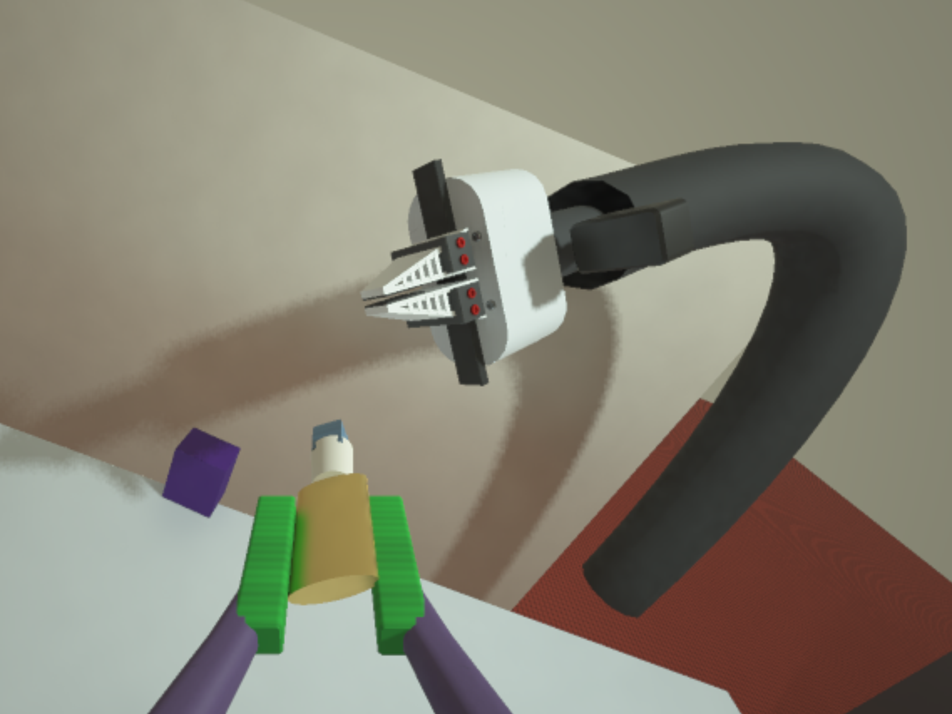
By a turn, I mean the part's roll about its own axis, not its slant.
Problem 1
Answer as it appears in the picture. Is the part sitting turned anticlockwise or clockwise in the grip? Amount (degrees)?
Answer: 18 degrees anticlockwise
